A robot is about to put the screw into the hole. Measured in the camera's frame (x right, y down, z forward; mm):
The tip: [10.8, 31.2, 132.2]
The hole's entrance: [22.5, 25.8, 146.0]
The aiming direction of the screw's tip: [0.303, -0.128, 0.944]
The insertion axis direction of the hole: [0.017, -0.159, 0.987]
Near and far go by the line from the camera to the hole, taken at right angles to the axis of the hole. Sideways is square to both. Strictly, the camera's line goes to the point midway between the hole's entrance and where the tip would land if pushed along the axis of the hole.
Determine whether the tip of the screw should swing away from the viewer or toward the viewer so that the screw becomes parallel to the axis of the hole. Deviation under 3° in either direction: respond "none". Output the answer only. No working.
toward
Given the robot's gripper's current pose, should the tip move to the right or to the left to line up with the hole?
right
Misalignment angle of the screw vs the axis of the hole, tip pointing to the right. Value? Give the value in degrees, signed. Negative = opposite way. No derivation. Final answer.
16
